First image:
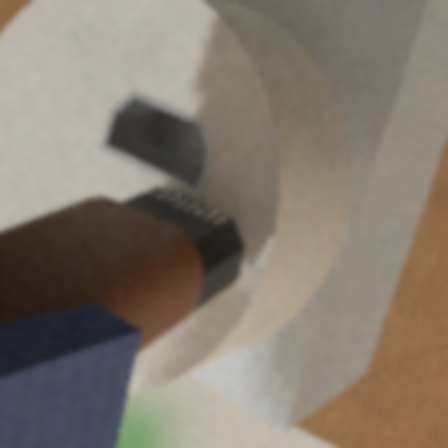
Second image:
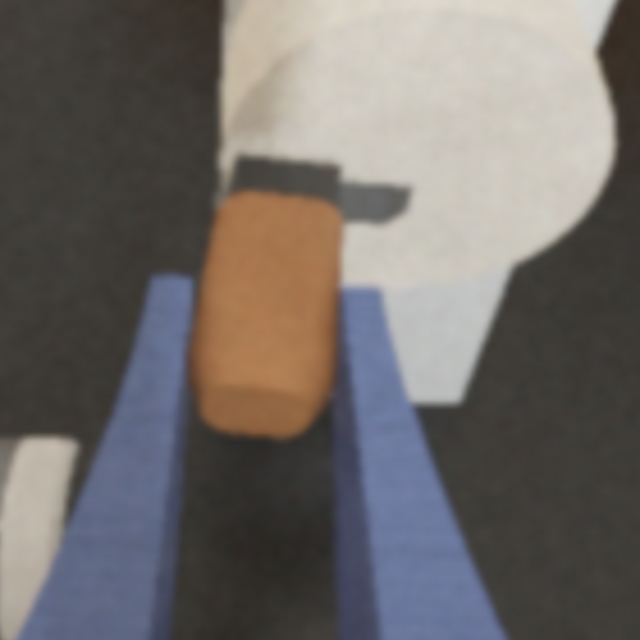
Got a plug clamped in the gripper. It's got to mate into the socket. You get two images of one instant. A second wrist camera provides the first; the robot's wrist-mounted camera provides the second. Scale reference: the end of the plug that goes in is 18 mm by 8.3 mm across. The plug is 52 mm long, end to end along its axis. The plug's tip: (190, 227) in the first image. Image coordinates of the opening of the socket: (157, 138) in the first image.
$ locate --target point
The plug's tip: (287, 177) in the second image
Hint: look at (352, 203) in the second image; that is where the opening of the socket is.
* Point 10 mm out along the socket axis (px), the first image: (116, 137)
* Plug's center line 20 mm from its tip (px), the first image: (101, 274)
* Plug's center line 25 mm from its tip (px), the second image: (274, 273)
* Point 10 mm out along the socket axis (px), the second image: (353, 245)
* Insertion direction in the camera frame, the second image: [0.00, -0.75, 0.66]
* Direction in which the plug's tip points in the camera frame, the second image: [0.07, -0.62, 0.78]
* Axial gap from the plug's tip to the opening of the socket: 3.5 mm
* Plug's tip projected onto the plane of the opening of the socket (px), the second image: (287, 163)
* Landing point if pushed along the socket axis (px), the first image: (204, 225)
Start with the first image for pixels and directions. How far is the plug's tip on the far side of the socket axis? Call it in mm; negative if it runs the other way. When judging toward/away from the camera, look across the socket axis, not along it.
-7.6
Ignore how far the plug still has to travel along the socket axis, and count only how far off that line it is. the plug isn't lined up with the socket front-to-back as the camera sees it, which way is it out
forward, toward the camera
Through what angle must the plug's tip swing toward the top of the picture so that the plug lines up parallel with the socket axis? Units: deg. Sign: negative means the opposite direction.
-11.0
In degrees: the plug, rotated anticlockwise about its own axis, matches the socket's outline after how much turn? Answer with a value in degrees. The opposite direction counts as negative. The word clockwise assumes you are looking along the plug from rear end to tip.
-0.8
